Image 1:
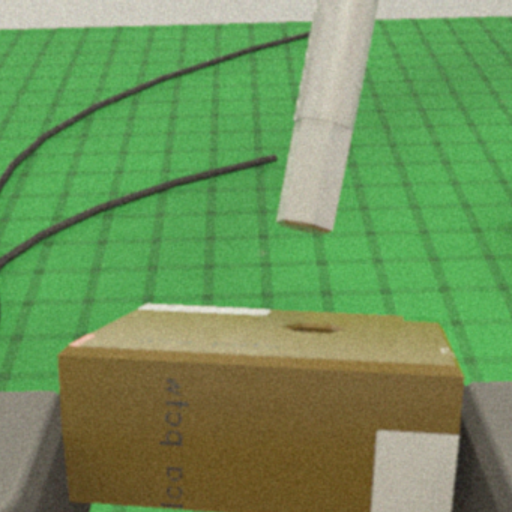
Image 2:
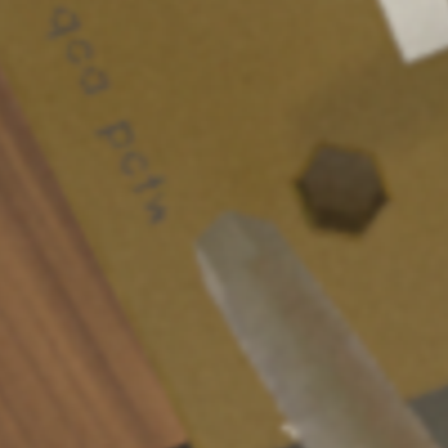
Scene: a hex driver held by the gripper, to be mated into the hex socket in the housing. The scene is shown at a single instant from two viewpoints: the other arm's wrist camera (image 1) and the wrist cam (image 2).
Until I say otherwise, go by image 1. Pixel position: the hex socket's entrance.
(314, 327)

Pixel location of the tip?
(303, 229)

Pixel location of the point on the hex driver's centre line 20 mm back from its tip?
(343, 21)

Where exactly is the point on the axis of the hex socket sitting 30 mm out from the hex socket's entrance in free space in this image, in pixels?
(327, 32)

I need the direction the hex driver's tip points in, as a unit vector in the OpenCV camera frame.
[-0.19, 0.97, 0.15]

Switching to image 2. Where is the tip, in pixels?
(238, 252)

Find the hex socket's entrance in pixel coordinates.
(342, 193)

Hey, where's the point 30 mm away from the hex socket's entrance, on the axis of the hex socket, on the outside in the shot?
(343, 308)

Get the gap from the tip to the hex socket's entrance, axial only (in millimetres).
11.1 mm

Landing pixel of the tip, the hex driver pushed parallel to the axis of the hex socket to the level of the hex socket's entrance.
(244, 213)

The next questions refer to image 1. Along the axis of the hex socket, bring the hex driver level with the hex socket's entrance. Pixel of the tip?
(299, 338)

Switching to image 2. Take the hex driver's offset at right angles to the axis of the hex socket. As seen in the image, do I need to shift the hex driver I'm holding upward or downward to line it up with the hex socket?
upward

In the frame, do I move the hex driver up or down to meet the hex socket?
up

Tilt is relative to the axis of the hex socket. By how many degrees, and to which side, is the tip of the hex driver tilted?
13° to the left

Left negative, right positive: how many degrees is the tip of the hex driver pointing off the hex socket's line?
-13°

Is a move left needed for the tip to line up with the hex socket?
no

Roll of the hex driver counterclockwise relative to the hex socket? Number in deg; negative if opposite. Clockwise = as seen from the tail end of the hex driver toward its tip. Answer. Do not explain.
-11

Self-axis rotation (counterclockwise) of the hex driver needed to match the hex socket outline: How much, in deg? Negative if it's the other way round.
+11

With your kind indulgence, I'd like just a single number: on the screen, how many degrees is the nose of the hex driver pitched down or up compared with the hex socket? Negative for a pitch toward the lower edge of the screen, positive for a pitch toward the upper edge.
+4°

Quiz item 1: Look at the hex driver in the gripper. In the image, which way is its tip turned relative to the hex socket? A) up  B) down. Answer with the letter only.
A
